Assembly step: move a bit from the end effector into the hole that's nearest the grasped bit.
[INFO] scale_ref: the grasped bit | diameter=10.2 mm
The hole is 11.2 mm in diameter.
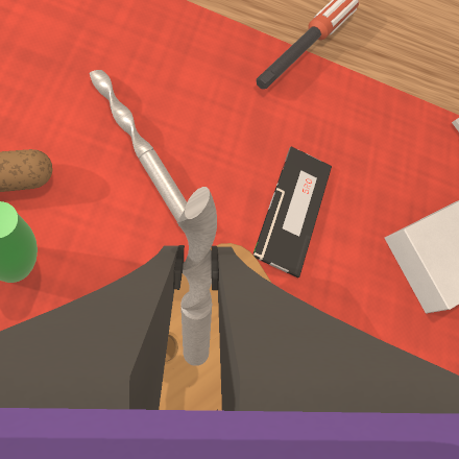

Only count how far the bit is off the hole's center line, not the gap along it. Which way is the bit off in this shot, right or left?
It's off to the right.

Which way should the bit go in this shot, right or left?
It should go left.

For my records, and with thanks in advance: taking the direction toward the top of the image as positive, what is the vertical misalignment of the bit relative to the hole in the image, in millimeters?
-3.3 mm

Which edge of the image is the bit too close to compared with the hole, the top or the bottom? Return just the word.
bottom

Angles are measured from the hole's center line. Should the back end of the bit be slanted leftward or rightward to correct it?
It should be slanted rightward.

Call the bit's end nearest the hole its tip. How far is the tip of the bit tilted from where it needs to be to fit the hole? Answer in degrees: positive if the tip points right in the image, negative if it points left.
+13.2°

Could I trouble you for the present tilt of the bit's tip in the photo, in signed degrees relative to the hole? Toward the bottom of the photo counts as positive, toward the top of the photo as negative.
+16.1°
